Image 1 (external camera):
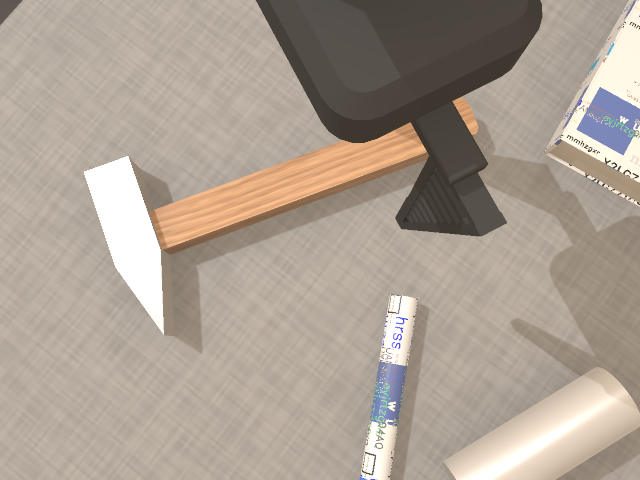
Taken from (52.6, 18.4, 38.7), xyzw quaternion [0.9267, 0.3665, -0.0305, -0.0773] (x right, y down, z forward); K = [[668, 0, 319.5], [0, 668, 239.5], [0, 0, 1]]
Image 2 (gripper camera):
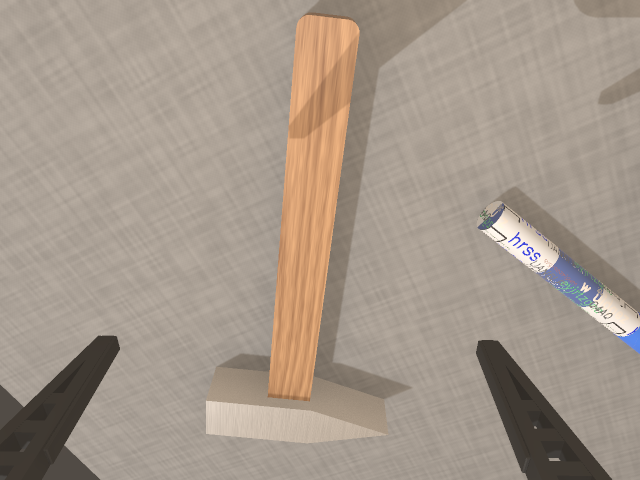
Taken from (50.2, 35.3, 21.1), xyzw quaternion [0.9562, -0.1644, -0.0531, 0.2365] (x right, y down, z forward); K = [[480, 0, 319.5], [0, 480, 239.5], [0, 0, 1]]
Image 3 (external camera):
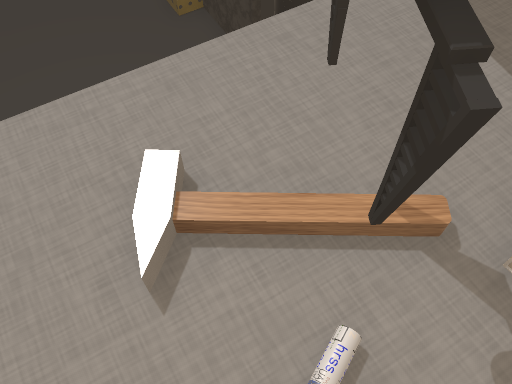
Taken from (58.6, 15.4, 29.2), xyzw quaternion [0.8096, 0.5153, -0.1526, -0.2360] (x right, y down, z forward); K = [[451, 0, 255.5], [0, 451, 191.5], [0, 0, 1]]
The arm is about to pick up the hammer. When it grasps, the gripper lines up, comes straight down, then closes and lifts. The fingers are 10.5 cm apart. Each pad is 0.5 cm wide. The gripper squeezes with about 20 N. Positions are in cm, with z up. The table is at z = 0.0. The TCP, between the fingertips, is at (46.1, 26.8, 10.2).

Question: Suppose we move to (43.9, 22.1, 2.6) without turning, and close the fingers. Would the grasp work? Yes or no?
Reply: No

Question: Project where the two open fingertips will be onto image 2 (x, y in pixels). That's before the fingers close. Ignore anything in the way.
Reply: (190, 322) and (407, 325)

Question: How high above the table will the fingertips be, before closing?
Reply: 2.6 cm
